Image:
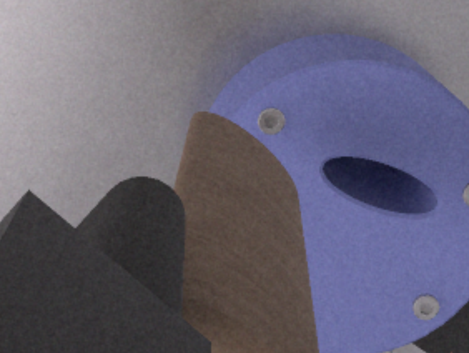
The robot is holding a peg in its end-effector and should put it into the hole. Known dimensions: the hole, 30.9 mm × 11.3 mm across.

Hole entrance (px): (380, 186)
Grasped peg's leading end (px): (245, 160)
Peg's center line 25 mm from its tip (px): (244, 192)
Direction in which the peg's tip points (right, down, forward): [0.05, -0.28, 0.96]
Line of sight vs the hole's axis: 18°
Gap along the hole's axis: 36 mm
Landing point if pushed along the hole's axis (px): (239, 124)

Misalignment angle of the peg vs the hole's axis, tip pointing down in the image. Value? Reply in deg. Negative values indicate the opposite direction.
0

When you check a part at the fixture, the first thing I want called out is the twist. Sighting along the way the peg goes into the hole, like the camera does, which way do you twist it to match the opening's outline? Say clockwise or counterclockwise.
counterclockwise

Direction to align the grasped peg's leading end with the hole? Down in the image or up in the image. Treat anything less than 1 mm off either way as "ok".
Down

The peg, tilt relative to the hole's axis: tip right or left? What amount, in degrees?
2° right

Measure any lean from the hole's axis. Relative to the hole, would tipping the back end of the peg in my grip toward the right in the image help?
Yes
